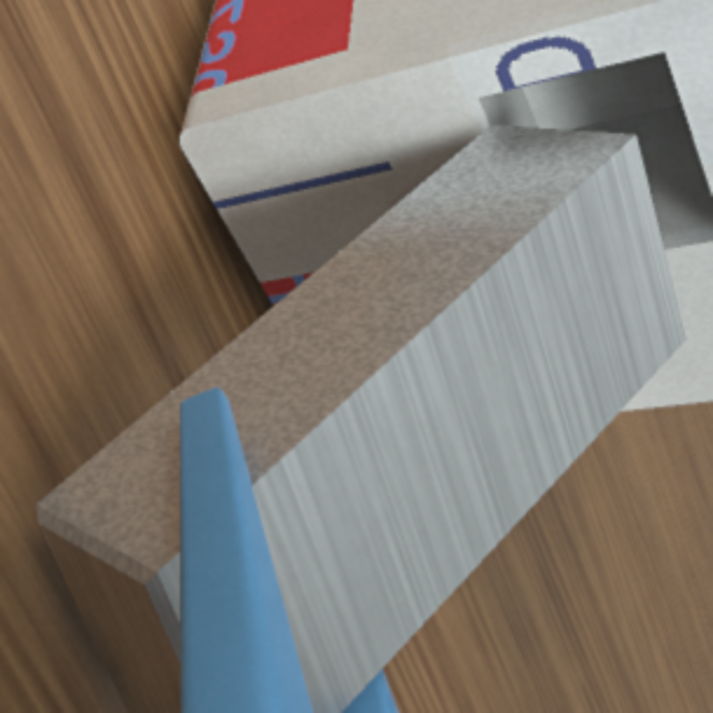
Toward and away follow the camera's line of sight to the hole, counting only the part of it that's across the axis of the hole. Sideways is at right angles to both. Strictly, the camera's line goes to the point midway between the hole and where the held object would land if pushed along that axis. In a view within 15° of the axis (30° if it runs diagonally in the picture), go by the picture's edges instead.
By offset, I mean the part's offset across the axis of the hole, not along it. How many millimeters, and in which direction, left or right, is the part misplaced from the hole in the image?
2.1 mm, left

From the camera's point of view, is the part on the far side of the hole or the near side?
The far side

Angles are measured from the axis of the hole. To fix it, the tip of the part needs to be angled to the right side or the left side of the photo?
It needs to be angled to the left side.

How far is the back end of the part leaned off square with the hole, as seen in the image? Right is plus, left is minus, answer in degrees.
-32°
